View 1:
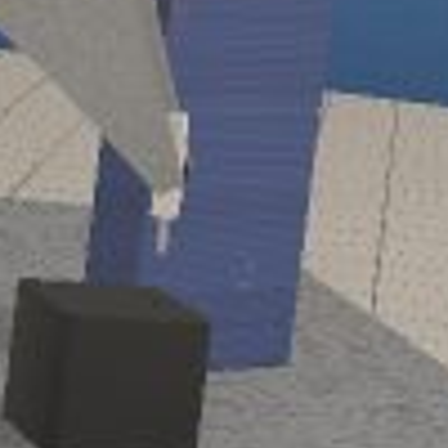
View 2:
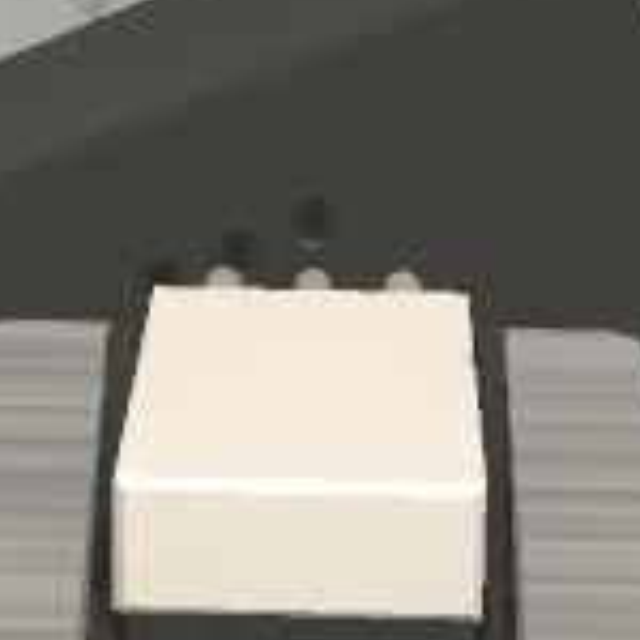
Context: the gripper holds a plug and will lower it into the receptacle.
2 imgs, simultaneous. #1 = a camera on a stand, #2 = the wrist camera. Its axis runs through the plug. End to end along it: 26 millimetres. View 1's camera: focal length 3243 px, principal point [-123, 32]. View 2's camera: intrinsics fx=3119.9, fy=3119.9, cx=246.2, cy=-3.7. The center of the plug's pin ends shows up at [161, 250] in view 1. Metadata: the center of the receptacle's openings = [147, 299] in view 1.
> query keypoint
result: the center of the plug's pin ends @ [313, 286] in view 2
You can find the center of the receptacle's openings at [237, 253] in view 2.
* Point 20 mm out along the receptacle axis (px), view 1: [160, 196]
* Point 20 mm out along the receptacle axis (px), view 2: [226, 410]
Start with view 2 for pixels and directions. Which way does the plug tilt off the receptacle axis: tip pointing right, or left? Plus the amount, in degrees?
Right, 1°
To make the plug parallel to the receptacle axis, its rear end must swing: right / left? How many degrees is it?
Right, 1°
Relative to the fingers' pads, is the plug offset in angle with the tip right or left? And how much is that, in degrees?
Right, 1°
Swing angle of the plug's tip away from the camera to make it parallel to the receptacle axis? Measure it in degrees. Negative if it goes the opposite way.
1
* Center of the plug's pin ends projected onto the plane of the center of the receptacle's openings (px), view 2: [312, 215]
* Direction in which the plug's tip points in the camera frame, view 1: [-0.09, 0.99, 0.08]
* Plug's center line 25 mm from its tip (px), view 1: [174, 120]
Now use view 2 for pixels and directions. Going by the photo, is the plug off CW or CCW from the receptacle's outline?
It's off 24° CW.
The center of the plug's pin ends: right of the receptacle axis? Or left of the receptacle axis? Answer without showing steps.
Right
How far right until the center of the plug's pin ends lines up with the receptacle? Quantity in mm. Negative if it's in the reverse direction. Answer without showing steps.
-3.1
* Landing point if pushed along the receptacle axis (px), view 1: [155, 303]
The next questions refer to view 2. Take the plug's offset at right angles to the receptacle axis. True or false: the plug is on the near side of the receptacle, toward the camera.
True
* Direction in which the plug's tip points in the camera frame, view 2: [0.04, -0.23, 0.97]
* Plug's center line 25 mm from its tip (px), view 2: [299, 537]
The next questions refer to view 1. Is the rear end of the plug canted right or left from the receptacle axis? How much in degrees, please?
Left, 1°
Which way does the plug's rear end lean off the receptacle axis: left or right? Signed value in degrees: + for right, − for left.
-1
